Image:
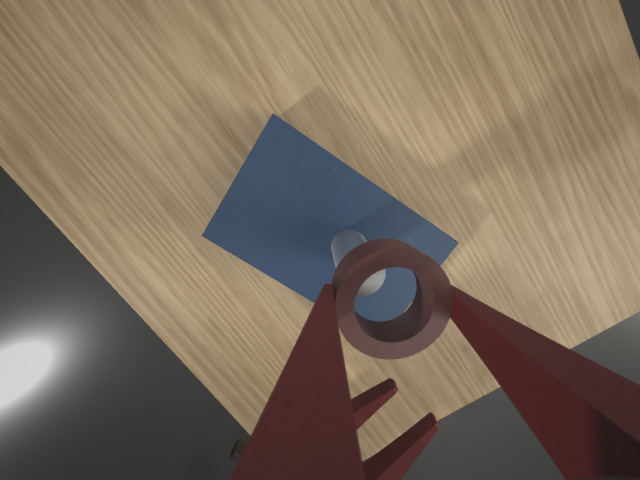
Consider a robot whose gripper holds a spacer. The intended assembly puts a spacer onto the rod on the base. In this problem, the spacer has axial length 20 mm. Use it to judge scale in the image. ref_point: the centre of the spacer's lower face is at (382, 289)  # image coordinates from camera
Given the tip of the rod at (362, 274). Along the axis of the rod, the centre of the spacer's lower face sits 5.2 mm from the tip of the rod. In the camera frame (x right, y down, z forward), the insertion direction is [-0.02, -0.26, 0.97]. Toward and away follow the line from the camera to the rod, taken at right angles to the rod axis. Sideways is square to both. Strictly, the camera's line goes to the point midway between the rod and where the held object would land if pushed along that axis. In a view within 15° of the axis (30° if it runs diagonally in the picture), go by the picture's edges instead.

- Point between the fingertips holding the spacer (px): (385, 292)
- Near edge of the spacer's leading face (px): (358, 245)
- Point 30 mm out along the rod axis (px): (374, 300)
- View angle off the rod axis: 22 degrees
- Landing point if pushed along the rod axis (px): (379, 285)
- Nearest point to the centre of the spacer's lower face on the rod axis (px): (363, 278)
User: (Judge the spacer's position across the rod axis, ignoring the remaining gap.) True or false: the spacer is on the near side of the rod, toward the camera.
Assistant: False
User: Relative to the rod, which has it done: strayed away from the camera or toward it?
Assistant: away
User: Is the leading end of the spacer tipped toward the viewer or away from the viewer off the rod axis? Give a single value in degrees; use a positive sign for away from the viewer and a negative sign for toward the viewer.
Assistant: 2
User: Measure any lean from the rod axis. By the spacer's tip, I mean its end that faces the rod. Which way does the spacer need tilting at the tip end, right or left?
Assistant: Right
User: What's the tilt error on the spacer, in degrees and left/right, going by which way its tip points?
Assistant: 2° left
